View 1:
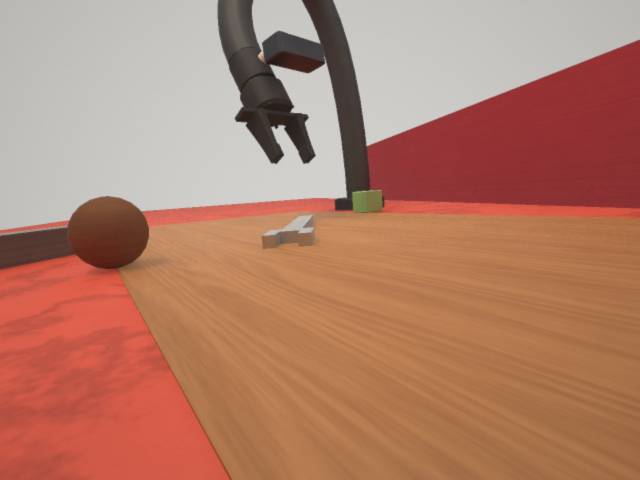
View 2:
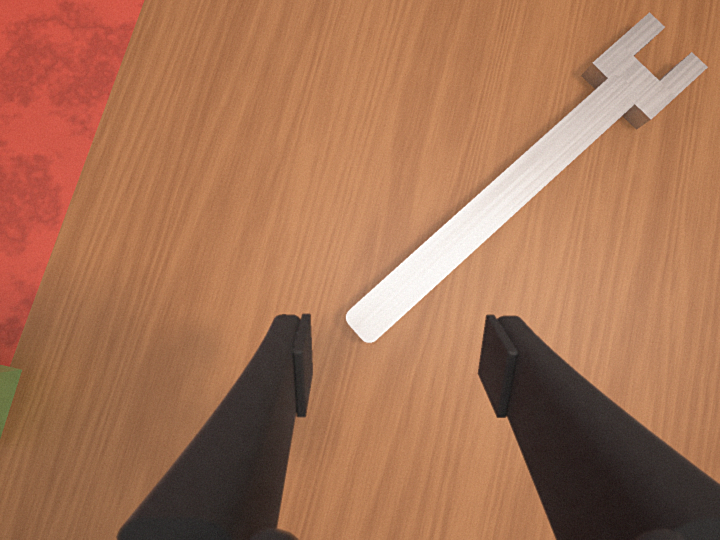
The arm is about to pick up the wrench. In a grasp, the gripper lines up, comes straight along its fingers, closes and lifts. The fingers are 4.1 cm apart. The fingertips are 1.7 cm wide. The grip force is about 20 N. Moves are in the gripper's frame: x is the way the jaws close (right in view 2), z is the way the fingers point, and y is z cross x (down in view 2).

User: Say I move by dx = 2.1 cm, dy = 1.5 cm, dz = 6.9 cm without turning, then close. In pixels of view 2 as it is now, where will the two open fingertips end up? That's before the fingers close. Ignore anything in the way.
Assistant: (381, 283) and (481, 283)

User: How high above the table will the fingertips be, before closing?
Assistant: 0.7 cm

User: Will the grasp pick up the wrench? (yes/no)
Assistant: no

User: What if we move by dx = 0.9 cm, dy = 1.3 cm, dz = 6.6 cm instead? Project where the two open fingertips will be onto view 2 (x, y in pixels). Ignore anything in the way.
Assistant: (353, 280) and (455, 281)

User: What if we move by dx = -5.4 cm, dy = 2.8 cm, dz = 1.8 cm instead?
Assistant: (146, 389) and (280, 390)
